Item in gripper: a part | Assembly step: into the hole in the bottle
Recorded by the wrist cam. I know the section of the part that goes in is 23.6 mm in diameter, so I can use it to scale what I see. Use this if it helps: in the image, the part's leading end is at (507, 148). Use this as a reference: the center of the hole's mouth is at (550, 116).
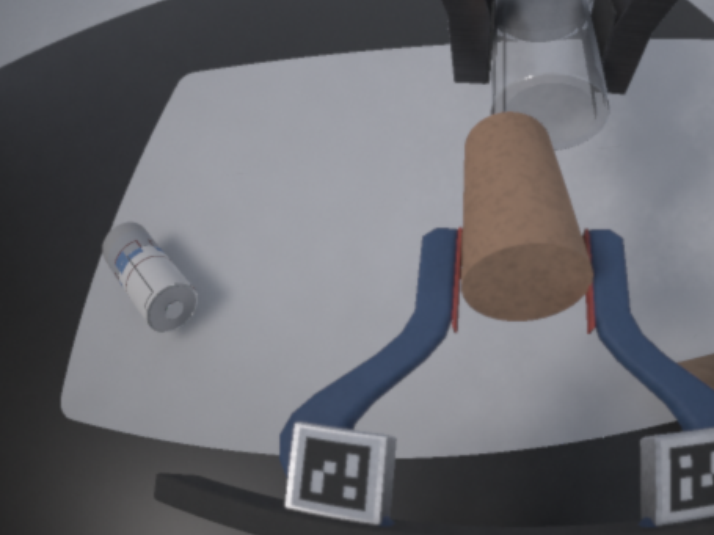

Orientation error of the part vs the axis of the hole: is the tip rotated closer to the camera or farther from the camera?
farther
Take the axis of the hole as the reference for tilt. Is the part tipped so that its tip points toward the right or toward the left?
Its tip points toward the left.
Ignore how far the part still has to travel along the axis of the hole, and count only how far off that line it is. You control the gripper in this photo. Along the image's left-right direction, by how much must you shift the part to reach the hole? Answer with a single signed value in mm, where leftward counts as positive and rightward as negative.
-11.3 mm
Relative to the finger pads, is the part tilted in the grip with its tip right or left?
left
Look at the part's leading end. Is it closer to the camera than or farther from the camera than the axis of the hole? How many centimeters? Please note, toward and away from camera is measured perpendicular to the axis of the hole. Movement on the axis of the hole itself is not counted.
farther, 0.34 cm
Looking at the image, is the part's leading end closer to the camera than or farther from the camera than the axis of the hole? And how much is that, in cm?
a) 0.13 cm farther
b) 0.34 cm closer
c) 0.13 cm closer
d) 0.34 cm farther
d
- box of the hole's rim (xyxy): [503, 83, 597, 144]
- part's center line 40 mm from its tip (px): (525, 273)
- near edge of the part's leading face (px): (503, 112)
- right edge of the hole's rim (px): (597, 114)
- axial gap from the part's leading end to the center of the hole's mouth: 0.72 cm
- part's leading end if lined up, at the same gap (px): (552, 138)
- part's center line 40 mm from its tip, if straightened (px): (506, 299)
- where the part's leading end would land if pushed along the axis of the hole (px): (507, 126)
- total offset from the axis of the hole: 1.18 cm
